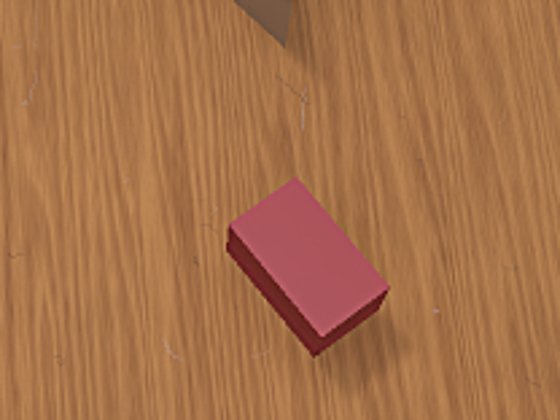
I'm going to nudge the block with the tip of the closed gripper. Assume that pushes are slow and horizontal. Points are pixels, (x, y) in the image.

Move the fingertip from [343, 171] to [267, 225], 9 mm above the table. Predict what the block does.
It slides, and turns counterclockwise by about 30° (seen from above).
